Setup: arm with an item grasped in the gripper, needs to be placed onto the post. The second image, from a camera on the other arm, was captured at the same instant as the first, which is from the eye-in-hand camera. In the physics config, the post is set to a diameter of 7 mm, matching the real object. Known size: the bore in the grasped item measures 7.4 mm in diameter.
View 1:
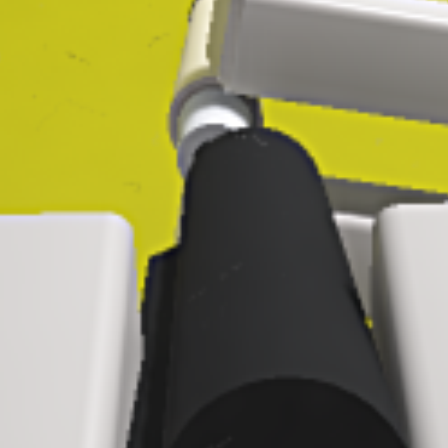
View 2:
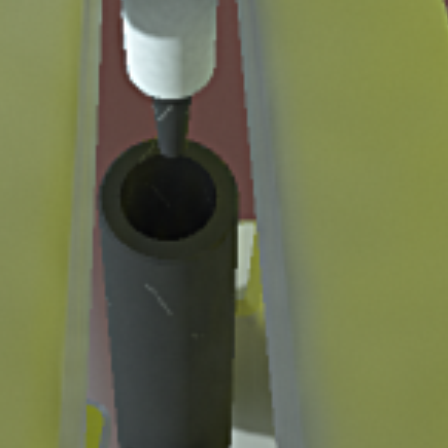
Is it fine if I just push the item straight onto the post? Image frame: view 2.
Not yet. Shift the item 3 mm away from the viewer. Then guide it straight on.
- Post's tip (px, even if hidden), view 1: (212, 188)
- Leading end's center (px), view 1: (253, 194)
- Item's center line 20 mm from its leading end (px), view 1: (261, 269)
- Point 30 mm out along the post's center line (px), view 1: (206, 309)
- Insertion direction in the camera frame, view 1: [0.03, -0.15, 0.99]
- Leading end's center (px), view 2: (168, 196)
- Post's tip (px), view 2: (172, 145)
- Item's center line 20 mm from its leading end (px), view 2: (171, 328)
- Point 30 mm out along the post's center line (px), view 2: (177, 335)
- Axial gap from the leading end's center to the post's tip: 2 mm
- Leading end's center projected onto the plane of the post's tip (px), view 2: (167, 182)
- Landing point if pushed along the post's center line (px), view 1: (253, 189)
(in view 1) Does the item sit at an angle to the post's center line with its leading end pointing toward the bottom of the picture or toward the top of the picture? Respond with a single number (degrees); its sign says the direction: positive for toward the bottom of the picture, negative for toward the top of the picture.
0
